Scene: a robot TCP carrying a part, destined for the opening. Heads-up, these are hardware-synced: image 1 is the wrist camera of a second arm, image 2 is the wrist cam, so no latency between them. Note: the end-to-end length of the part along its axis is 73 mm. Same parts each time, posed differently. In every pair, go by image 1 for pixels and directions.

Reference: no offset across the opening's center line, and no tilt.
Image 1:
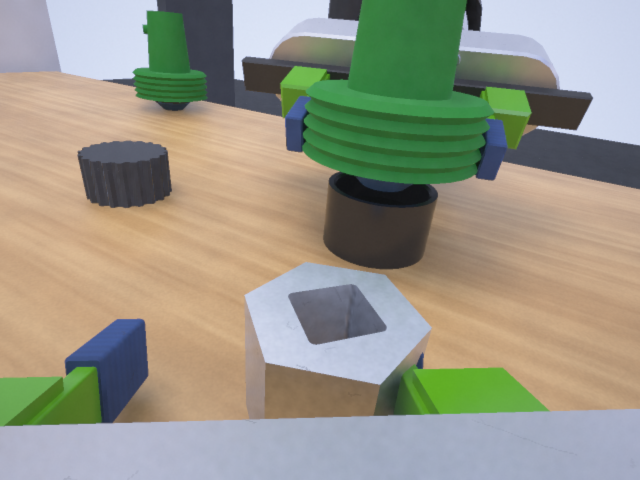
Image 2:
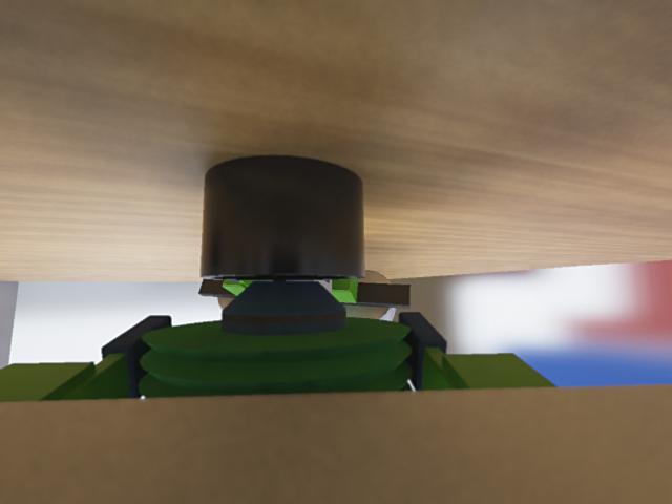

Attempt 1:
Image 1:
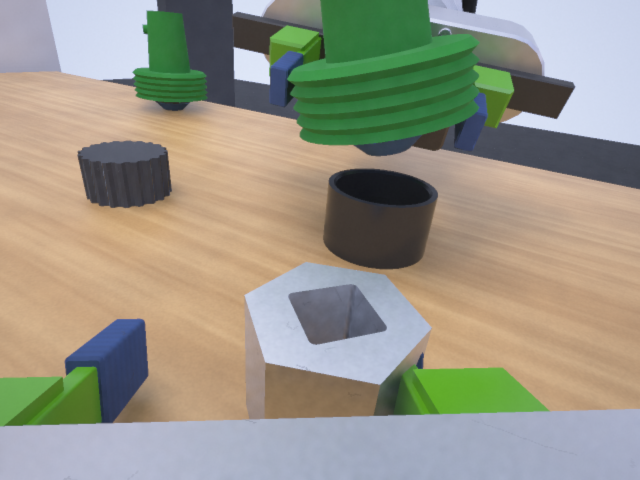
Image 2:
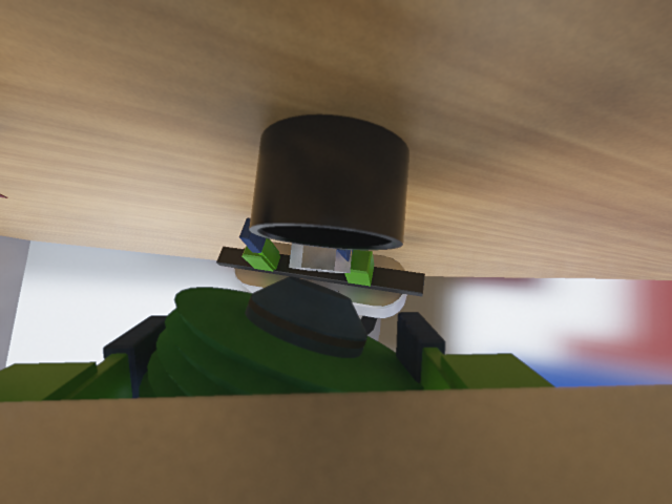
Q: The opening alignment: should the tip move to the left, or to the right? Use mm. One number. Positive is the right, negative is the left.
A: 0

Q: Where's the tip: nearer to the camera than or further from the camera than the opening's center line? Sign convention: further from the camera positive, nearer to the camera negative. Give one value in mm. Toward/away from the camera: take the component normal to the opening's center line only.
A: 4

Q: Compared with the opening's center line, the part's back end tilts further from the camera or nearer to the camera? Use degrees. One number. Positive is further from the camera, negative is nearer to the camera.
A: -3

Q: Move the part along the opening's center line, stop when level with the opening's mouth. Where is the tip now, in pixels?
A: (382, 182)
